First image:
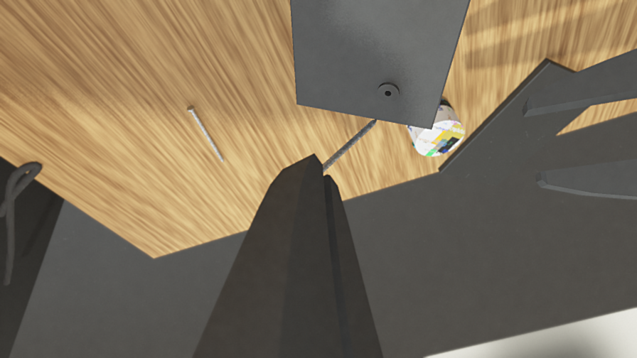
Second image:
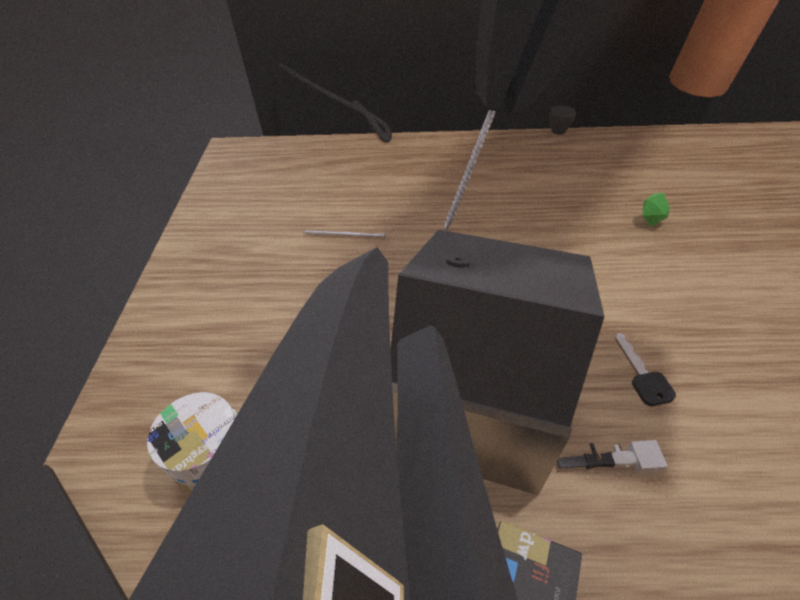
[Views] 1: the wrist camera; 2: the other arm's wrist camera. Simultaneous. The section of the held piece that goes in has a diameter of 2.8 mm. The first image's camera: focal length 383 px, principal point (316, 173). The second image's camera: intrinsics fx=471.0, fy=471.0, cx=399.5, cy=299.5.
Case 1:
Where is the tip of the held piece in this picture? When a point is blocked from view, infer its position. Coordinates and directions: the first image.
(377, 119)
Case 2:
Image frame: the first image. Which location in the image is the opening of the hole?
(387, 93)
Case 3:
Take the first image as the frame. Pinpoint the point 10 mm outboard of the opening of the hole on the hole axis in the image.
(384, 106)
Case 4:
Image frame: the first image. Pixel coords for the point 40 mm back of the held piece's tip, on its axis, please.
(333, 158)
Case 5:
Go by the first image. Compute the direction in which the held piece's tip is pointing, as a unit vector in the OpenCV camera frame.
[0.55, -0.50, 0.66]
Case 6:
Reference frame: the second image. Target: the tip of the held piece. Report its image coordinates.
(444, 231)
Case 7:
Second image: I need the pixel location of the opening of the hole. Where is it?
(458, 259)
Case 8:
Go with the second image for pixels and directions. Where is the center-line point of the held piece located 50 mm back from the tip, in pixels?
(488, 120)
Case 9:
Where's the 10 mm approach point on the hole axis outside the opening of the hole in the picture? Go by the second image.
(461, 237)
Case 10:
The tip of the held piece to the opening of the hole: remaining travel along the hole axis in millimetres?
10.5 mm
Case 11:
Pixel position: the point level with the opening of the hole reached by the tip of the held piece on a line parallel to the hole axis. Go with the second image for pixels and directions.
(441, 254)
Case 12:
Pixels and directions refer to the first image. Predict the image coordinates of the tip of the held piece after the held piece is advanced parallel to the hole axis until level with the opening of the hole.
(381, 105)
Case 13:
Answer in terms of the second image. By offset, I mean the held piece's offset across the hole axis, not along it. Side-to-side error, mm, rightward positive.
-7.7 mm
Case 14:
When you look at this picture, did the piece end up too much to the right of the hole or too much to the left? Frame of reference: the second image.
left
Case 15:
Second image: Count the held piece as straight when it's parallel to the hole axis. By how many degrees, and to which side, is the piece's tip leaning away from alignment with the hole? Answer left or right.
13.3 degrees, left
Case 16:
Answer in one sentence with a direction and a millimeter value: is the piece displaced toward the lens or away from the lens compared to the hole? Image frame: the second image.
It is displaced 3.6 mm away from the lens.
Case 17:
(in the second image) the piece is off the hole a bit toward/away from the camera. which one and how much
away, 3.6 mm
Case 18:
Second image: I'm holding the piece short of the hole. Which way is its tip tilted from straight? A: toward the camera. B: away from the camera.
A
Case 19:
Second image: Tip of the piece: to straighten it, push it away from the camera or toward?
Away
